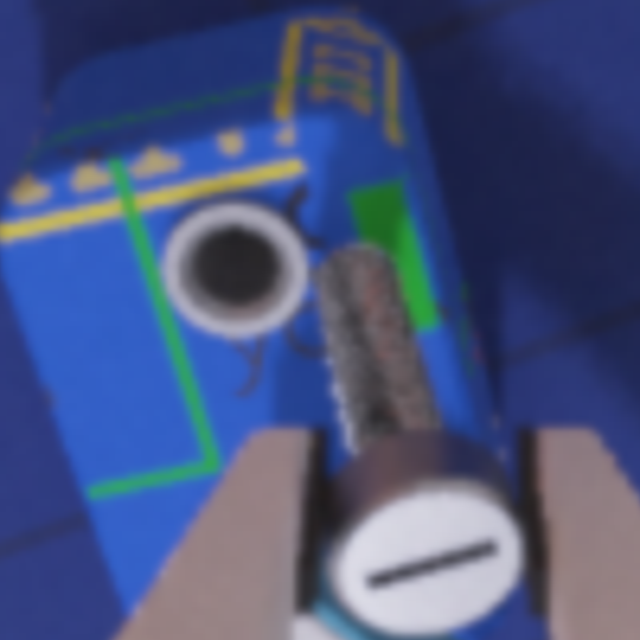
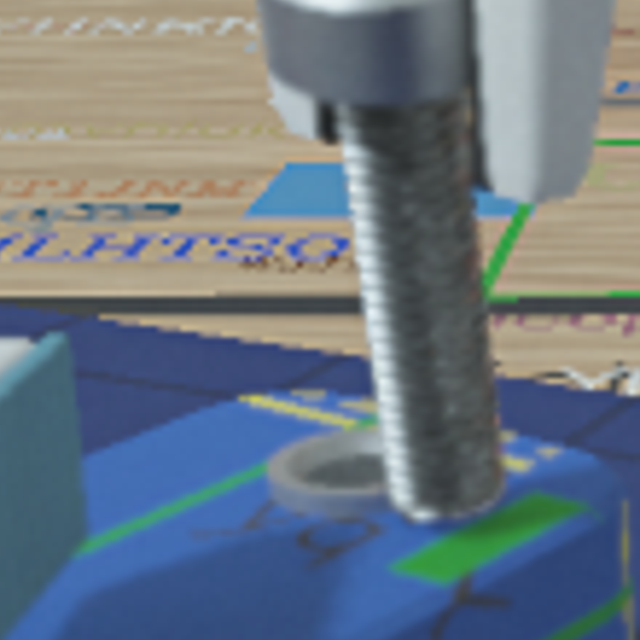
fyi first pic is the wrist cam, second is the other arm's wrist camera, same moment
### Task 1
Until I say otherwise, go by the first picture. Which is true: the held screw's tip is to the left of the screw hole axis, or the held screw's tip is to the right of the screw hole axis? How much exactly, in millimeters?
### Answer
right, 11.0 mm

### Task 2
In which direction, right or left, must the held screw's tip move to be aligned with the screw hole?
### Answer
left

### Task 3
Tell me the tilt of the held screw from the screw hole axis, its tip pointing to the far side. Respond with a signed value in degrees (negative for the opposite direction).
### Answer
-8

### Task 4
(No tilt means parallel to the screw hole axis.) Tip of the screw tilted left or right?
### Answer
Left

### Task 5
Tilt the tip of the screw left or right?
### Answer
Right
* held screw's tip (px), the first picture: (356, 279)
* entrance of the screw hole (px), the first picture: (235, 271)
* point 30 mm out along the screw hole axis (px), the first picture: (208, 428)
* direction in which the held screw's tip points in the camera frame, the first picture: [-0.18, -0.57, 0.80]
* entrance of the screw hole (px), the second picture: (362, 460)
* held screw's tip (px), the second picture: (449, 491)
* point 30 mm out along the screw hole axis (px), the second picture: (326, 41)
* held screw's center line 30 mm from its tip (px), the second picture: (399, 90)
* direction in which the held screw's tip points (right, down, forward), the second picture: [0.00, 0.84, 0.55]
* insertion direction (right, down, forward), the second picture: [0.00, 0.94, 0.35]
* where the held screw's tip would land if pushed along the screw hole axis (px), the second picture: (450, 503)
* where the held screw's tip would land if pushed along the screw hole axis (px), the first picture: (356, 275)
